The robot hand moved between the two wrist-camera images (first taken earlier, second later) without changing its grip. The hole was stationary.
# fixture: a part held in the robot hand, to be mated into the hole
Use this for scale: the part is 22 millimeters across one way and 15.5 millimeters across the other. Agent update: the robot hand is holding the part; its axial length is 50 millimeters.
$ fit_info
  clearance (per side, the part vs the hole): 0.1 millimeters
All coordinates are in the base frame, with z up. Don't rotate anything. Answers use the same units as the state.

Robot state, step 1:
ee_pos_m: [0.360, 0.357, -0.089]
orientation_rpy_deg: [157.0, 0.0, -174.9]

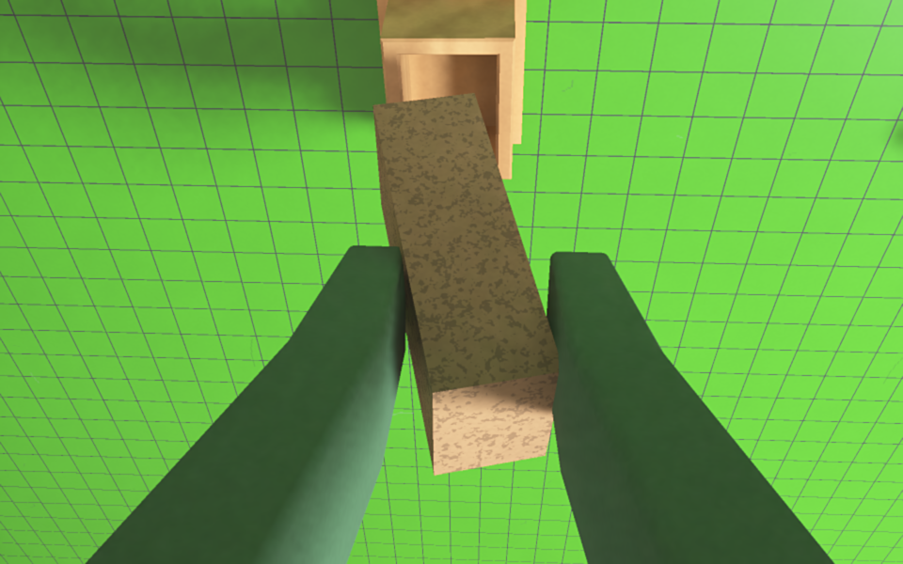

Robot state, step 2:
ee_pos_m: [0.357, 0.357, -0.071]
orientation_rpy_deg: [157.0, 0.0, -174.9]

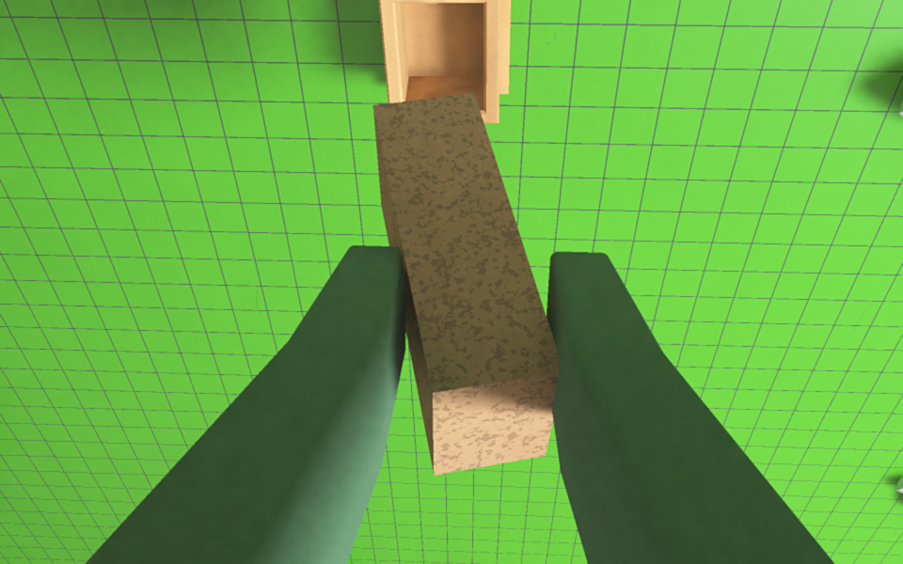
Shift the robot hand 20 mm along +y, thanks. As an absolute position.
[0.357, 0.377, -0.071]
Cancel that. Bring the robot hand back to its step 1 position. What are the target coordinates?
[0.360, 0.357, -0.089]
